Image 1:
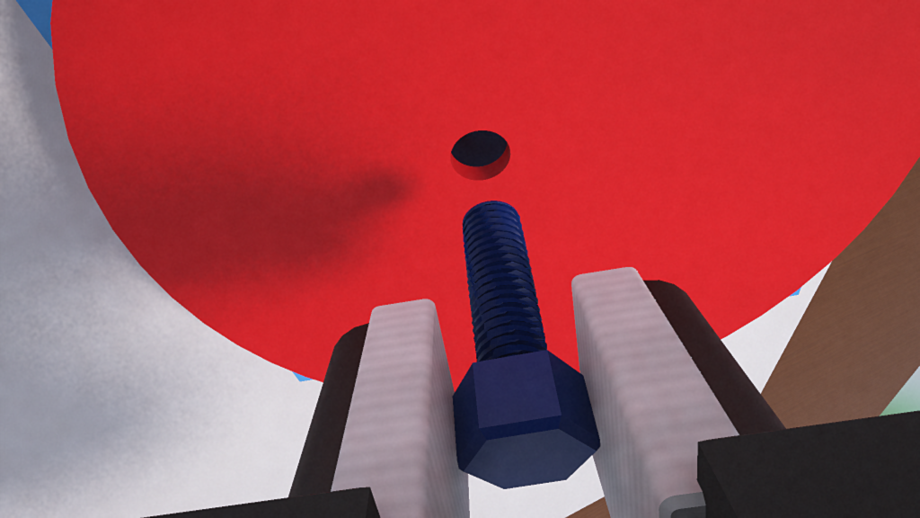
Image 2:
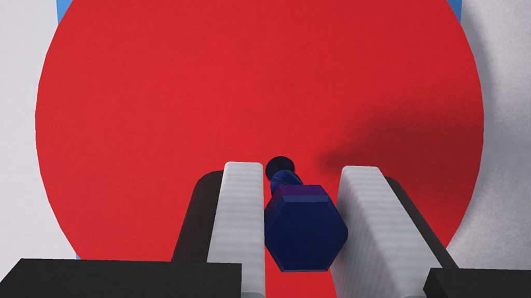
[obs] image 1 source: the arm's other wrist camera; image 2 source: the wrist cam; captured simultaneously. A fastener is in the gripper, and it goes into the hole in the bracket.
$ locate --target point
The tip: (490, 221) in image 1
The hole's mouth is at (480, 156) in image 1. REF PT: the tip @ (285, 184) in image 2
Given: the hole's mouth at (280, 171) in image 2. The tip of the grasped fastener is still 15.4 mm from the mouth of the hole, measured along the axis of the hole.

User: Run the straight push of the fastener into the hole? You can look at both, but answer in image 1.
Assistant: Yes. It's lined up and straight, so guide it straight in.
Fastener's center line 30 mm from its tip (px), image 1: (523, 427)
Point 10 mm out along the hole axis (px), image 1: (487, 198)
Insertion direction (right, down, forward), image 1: [-0.07, -0.71, 0.70]
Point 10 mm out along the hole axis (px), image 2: (283, 178)
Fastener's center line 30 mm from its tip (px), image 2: (302, 228)
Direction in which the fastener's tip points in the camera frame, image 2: [-0.03, -0.13, 0.99]
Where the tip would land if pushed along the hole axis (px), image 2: (280, 172)
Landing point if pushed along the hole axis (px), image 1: (479, 154)
